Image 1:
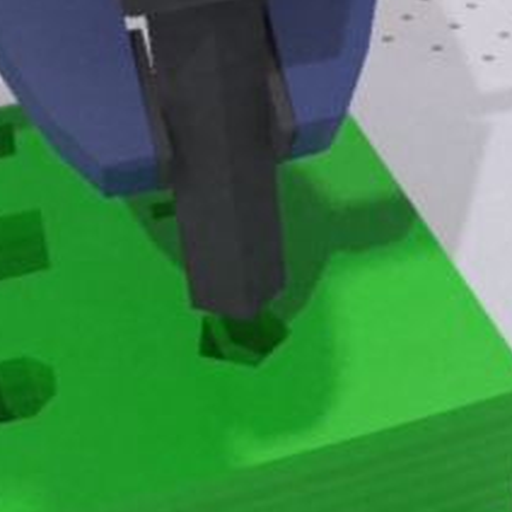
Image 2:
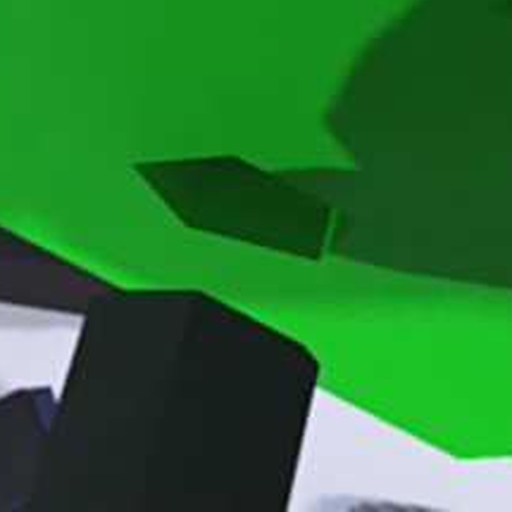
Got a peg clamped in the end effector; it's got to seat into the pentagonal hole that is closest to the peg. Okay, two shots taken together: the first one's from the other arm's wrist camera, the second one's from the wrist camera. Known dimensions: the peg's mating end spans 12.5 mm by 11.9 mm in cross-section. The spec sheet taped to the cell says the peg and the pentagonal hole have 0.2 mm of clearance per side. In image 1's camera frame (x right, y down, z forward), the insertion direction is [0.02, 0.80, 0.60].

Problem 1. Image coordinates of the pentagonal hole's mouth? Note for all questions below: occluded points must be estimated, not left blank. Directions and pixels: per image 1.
(241, 333)

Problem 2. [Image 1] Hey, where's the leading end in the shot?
(235, 292)

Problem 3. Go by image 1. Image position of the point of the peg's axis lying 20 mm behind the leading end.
(218, 162)

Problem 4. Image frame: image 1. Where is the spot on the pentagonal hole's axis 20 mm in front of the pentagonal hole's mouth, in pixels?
(226, 211)

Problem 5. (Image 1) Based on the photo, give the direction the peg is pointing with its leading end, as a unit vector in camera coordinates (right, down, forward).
[0.02, 0.80, 0.60]

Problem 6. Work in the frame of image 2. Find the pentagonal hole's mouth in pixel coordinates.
(243, 206)

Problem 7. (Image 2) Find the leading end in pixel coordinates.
(209, 327)

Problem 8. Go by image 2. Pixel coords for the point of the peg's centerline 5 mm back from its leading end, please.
(185, 415)

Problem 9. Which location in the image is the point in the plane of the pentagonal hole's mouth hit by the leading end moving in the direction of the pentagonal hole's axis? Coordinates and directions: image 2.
(241, 206)

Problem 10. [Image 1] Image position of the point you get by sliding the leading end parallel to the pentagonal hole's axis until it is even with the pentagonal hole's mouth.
(241, 334)

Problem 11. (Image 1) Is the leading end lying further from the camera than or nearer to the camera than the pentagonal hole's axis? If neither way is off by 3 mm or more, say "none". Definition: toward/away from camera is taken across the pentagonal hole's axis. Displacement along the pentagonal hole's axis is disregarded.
none

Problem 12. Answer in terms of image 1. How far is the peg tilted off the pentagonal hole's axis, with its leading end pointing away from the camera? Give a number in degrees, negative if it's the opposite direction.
0

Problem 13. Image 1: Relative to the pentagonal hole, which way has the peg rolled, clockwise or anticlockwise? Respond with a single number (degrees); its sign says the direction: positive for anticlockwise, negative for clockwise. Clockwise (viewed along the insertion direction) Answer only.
0

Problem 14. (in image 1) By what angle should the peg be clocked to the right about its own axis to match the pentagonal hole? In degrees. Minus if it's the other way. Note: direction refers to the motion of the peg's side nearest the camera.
0
